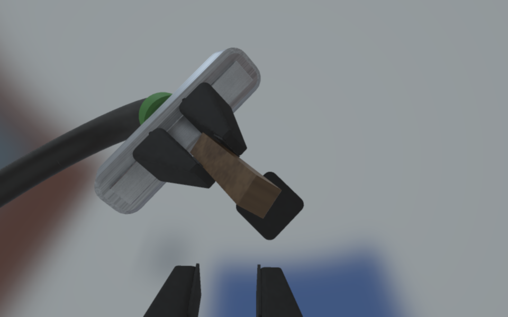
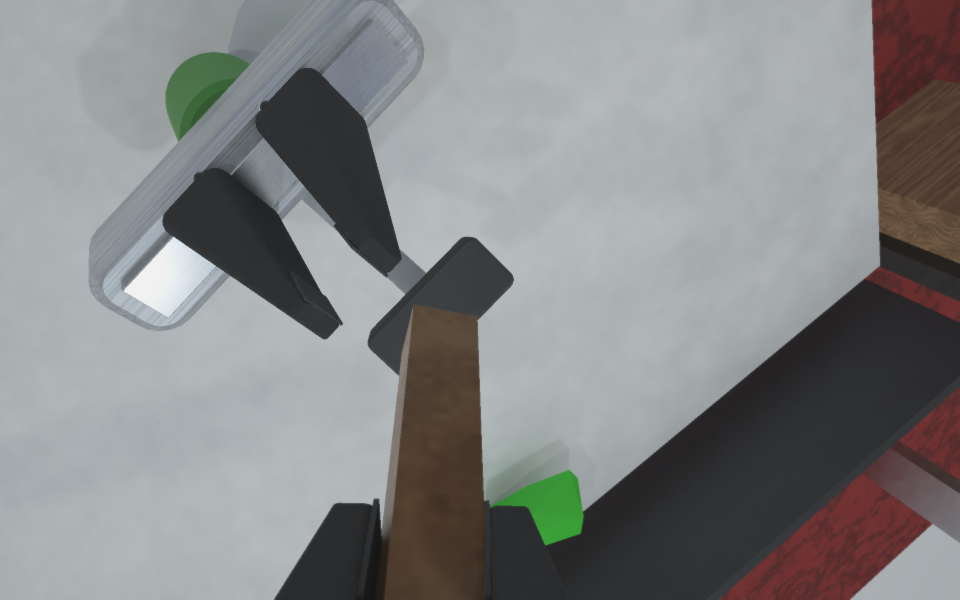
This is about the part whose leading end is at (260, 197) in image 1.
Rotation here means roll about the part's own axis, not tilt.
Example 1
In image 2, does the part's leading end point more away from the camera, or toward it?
Away

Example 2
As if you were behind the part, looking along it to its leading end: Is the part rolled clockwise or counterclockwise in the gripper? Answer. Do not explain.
Clockwise
